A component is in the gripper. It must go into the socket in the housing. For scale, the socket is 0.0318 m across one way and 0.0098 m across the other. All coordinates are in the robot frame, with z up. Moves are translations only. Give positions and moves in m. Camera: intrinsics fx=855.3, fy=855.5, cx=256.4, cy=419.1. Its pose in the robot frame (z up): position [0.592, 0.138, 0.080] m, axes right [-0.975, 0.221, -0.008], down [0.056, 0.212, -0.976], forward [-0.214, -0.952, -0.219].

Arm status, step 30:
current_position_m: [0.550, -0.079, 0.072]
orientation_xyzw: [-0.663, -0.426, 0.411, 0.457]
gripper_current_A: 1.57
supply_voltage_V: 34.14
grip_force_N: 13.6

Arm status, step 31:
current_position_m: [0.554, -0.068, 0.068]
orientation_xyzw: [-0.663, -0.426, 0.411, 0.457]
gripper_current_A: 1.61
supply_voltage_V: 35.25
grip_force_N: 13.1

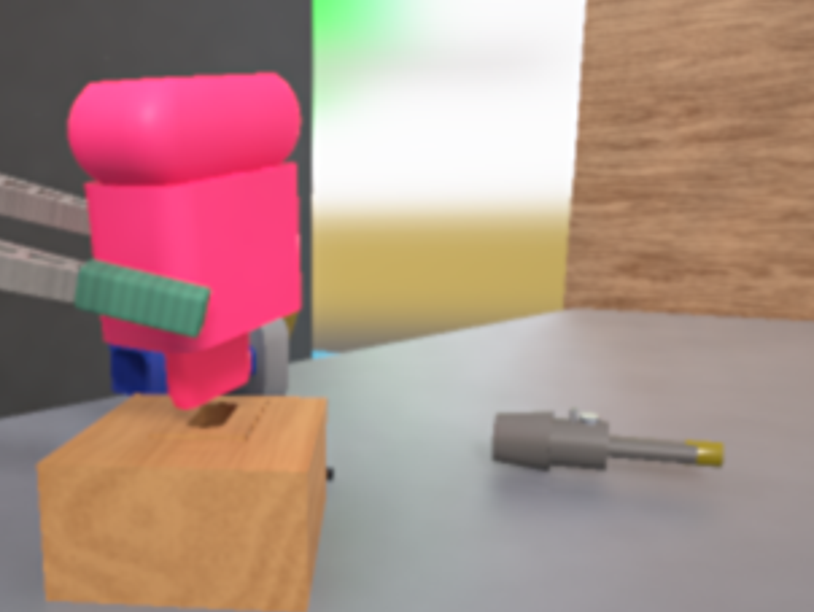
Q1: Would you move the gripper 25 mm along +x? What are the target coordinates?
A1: [0.579, -0.068, 0.068]
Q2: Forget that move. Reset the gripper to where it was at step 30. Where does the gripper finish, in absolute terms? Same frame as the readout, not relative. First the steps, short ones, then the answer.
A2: Now at [0.554, -0.068, 0.068]
Move by [-0.004, -0.011, 0.004]
x: 0.554 - 0.004 = 0.550
y: -0.068 - 0.011 = -0.079
z: 0.068 + 0.004 = 0.072
Answer: [0.550, -0.079, 0.072]
